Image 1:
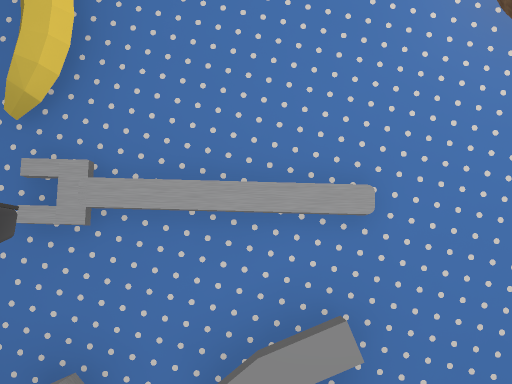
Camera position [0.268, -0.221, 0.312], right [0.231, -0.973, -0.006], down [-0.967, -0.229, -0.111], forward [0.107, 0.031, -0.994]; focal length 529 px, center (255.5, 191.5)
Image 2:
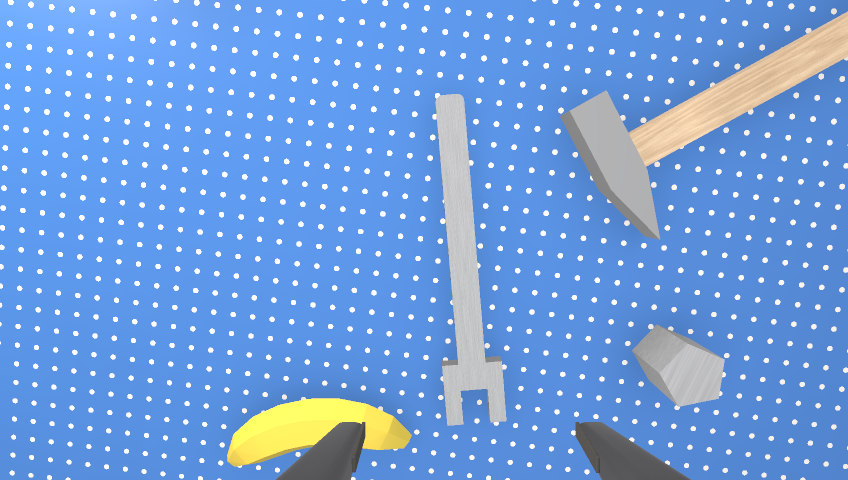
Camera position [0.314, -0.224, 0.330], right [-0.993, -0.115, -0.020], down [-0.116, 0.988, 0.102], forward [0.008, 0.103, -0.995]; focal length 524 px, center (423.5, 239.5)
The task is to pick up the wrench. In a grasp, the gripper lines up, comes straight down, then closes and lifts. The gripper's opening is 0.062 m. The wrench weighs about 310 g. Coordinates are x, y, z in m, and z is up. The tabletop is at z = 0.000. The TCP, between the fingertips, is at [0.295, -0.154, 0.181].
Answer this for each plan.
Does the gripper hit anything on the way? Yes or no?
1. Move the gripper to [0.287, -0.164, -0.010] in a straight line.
Yes
